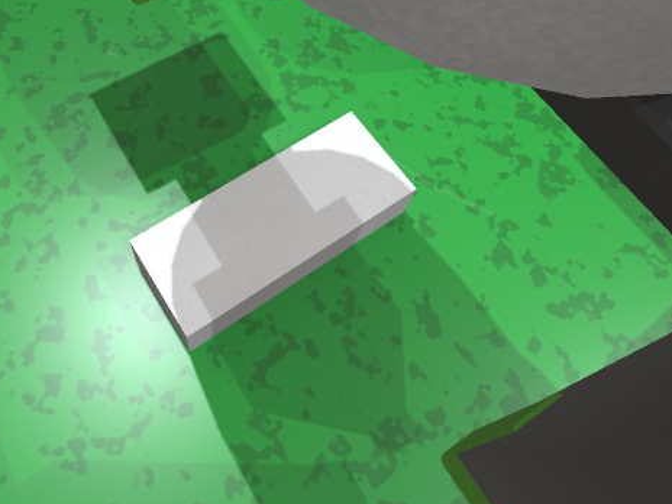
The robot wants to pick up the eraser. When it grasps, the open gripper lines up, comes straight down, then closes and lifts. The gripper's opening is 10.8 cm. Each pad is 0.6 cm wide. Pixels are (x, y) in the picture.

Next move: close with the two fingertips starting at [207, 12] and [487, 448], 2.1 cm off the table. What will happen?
The fingers miss it, and close on air.
